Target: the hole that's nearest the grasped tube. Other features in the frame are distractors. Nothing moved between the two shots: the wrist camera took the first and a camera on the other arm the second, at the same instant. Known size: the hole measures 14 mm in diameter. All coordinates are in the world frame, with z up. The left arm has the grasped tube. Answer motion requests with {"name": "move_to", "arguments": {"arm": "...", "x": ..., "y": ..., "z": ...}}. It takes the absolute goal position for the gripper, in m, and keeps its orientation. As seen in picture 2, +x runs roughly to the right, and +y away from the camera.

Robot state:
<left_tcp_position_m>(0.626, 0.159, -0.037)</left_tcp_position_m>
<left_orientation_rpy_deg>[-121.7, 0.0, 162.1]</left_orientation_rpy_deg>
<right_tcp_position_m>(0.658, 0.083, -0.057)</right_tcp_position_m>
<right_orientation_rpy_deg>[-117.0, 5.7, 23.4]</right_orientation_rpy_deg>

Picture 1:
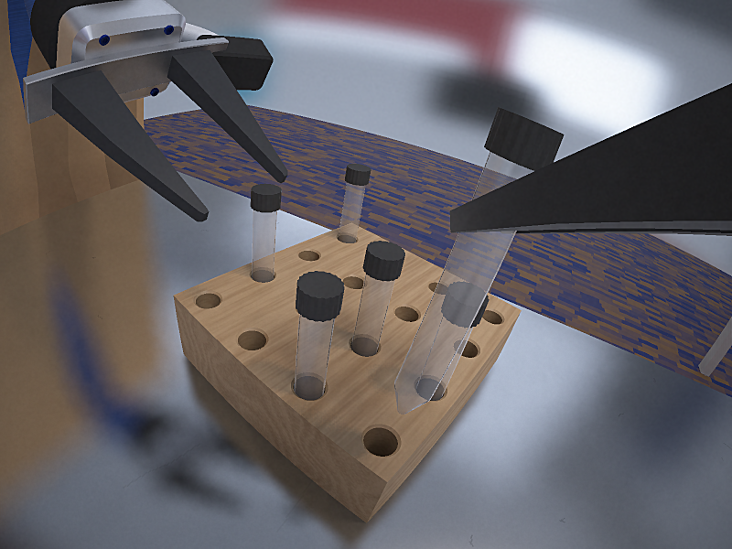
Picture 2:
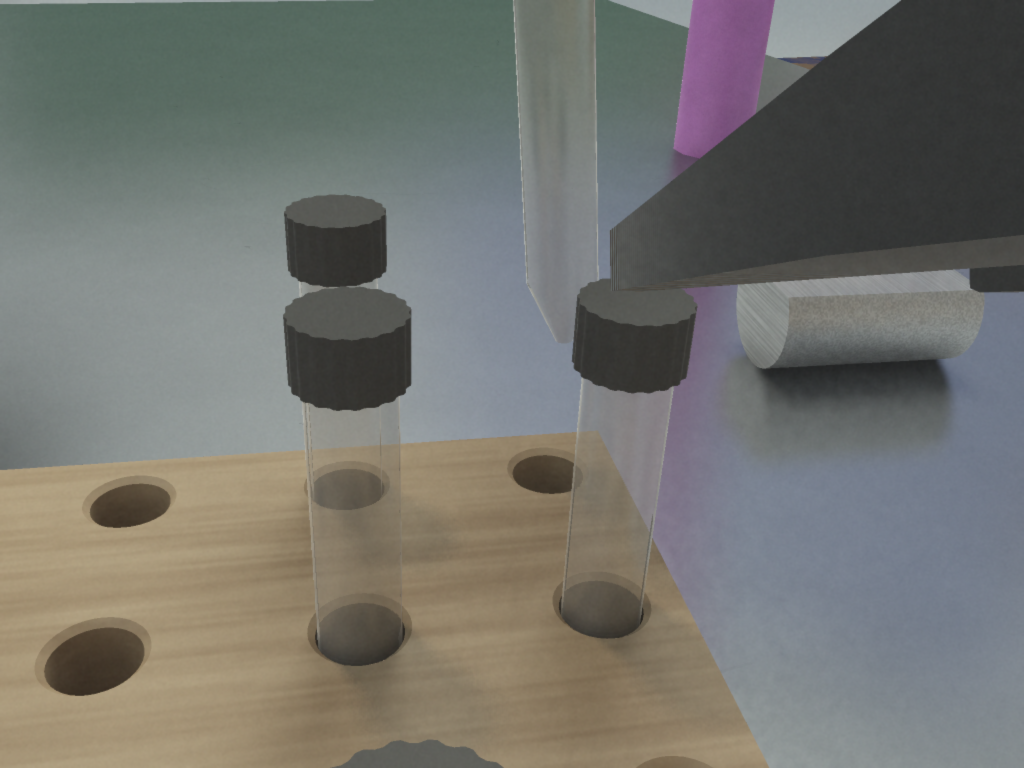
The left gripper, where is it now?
(0.626, 0.159, -0.037)

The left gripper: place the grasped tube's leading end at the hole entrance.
{"name": "move_to", "arguments": {"arm": "left", "x": 0.625, "y": 0.154, "z": -0.064}}
